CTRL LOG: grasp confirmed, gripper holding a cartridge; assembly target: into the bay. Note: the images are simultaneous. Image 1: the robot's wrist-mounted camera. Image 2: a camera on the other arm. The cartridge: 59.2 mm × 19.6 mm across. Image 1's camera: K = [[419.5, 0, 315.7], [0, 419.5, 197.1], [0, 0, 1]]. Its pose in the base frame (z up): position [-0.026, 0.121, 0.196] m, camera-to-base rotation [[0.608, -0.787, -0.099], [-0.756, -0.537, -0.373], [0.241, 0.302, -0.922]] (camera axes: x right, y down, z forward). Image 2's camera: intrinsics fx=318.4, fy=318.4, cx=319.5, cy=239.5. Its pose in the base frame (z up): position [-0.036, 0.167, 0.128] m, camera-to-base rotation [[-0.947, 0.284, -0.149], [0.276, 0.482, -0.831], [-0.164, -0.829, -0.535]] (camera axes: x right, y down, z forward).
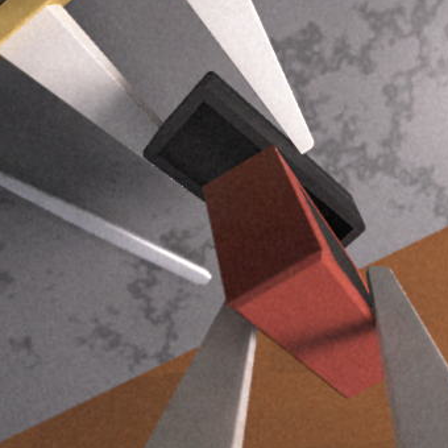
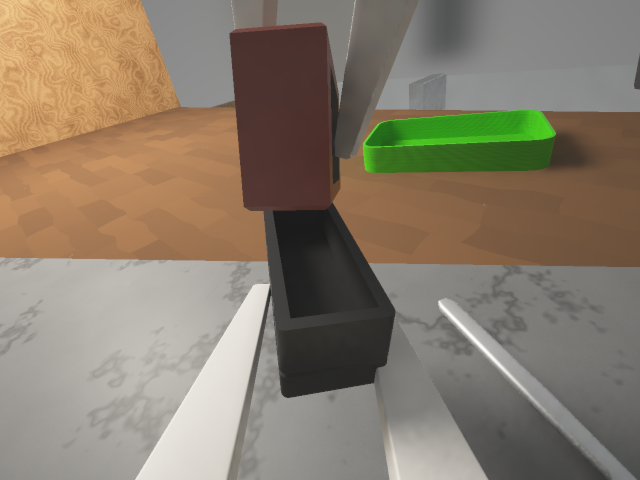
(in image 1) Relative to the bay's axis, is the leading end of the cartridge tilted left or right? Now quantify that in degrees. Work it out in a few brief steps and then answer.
Leading end at x=291, y=231
30 mm back along its center line: x=327, y=317
If it were straight, that would be at x=301, y=301
The difference has a component of 25.2 px right
At about 4.38 px/mm, that's 25.2 / 4.38 = 5.8 mm
Its rear end leans asin(5.8 / 30) = 11° that way, so its leading end points left
Answer: 11° left
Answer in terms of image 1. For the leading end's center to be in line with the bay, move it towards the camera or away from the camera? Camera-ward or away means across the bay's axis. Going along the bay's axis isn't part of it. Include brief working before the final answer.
Image 1: leading end at x=291, y=231, bay at x=263, y=194
Image 2: leading end at x=305, y=198, bay at x=312, y=244
Let g be the gap along the axis, d the offset away from image 1's camera, and s the offset to the right in image 1
s ≈ 7.4 mm
In image 1 it looks 11.0 mm out along the axis: 0.43 g + 0.9 d - 0.06 s = 11.0
In image 2 it looks 14.4 mm out along the axis: 0.86 g + 0.43 d + 0.28 s = 14.4
Solving: g = 10.5 mm, d = 7.7 mm
Answer: Towards
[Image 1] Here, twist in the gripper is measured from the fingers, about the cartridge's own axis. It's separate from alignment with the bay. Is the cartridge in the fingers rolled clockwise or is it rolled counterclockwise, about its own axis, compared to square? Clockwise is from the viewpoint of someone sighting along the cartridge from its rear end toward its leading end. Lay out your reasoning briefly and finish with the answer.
Across its leading end, its midline runs from x=265, y=247 to x=318, y=216
Square in the fingers, that would run from x=262, y=238 to x=320, y=224
So it's rolled about 24° counterclockwise
Answer: Counterclockwise
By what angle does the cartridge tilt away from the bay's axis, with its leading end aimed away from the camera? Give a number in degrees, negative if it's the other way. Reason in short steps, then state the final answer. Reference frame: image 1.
Leading end at x=291, y=231
30 mm back along its center line: x=327, y=317
If it were straight, that would be at x=301, y=301
The difference has a component of 23.6 px away from the camera
At about 3.39 px/mm, that's 23.6 / 3.39 = 7.0 mm
Its rear end leans asin(7.0 / 30) = 13° that way, so its leading end points towards the camera
Answer: -13
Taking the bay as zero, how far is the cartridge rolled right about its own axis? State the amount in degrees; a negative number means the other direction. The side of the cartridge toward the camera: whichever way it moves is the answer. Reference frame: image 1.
17
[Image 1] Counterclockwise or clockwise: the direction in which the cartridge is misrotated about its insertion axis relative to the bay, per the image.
clockwise
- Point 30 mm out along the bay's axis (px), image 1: x=264, y=249
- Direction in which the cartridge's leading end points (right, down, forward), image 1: [-0.32, -0.61, 0.73]
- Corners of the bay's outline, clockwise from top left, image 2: x=271, y=207, x=324, y=203, x=379, y=306, x=290, y=318
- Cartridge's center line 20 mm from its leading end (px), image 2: x=303, y=131
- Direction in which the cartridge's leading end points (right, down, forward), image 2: [0.03, 0.98, 0.22]
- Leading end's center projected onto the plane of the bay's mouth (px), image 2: x=306, y=228
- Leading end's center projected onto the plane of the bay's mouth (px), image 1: x=289, y=213
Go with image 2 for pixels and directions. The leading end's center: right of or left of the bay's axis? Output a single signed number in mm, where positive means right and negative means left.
-2.0
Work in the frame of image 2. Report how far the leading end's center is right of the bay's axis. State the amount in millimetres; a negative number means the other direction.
-2.0
